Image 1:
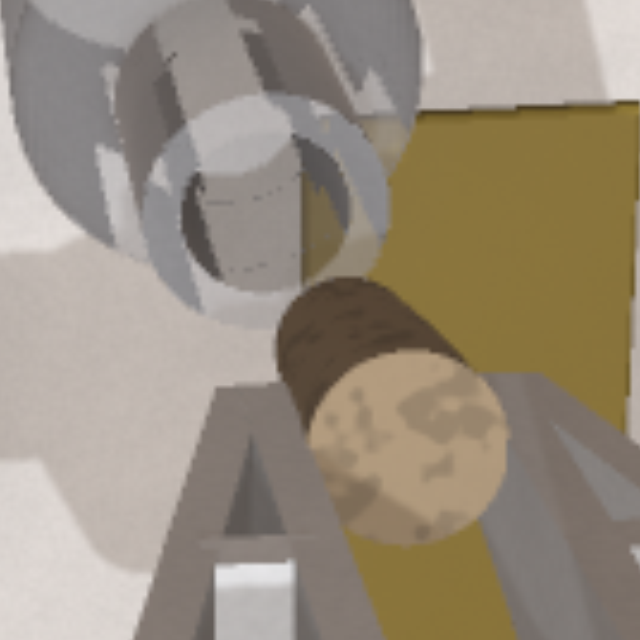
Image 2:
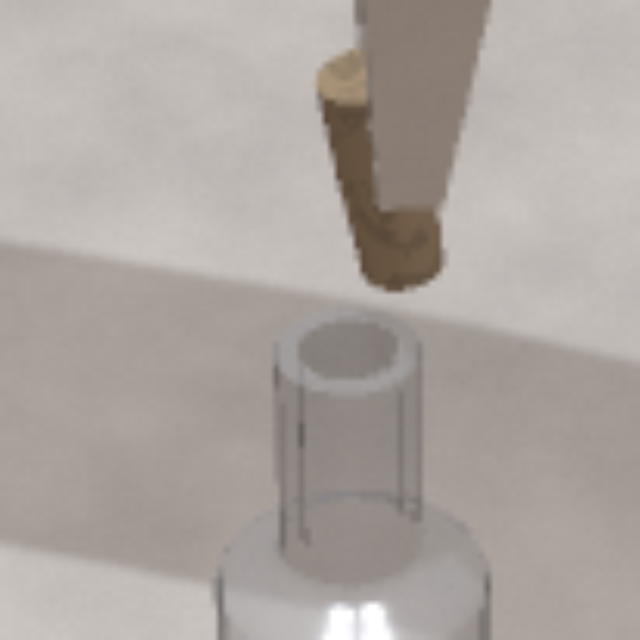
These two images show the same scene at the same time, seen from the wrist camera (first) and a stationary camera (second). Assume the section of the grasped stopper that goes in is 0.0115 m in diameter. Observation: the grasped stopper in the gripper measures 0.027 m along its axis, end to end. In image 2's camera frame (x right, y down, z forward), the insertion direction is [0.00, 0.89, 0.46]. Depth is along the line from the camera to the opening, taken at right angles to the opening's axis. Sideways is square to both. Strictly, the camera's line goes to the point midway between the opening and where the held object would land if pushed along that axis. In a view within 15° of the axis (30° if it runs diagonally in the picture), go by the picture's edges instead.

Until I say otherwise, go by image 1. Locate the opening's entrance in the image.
x=265, y=213
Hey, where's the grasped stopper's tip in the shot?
x=345, y=346
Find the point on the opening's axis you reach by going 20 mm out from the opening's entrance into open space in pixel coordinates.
x=302, y=312
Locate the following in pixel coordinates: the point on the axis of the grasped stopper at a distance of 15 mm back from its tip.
x=377, y=398
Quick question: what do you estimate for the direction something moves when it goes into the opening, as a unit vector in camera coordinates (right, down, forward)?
[-0.01, -0.38, 0.92]
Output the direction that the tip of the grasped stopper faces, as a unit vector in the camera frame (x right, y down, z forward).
[0.00, -0.25, 0.97]
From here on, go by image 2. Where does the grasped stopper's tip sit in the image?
x=403, y=266
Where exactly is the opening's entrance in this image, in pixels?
x=347, y=349
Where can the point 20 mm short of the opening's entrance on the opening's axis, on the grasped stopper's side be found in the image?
x=345, y=209
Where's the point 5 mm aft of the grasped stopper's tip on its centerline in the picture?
x=396, y=232
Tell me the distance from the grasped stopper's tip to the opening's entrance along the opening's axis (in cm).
0.84 cm
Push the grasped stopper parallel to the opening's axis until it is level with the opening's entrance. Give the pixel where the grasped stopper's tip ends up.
x=403, y=324
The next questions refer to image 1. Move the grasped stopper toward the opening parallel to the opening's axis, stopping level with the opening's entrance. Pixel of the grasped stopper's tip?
x=329, y=303
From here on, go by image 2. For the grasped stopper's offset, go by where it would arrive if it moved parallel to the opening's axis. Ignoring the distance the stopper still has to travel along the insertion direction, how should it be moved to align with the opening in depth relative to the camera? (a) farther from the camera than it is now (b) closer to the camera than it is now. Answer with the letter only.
b
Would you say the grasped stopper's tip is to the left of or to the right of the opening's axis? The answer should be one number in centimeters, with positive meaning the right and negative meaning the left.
0.67
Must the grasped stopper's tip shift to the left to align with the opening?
yes
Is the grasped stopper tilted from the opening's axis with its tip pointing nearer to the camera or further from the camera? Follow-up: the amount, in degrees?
further, 1°
